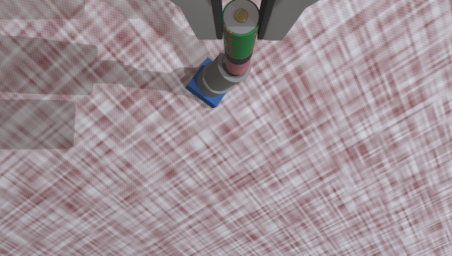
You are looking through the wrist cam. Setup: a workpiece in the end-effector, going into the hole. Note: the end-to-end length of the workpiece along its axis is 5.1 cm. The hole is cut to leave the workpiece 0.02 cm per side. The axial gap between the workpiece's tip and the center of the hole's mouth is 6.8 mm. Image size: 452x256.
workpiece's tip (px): x=237, y=63
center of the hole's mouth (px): x=234, y=64
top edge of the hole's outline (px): x=234, y=52
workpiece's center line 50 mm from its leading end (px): x=241, y=16
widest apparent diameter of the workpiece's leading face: 24 px
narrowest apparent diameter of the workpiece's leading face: 23 px
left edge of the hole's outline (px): x=223, y=63
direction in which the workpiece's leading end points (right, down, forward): [0.02, 0.03, 1.00]
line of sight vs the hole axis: 26.9 deg
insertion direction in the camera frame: [-0.33, 0.00, 0.94]
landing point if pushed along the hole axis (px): x=233, y=66
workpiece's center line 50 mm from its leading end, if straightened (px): x=287, y=25
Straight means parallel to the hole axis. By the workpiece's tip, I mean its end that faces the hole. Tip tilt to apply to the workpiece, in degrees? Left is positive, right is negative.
+20.6°
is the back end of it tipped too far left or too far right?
left
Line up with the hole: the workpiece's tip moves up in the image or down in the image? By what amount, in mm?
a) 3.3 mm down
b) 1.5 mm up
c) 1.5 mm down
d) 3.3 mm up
b
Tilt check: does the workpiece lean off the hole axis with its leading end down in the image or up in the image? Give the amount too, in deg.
down, 2.0 deg
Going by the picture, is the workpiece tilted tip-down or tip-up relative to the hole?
tip-down
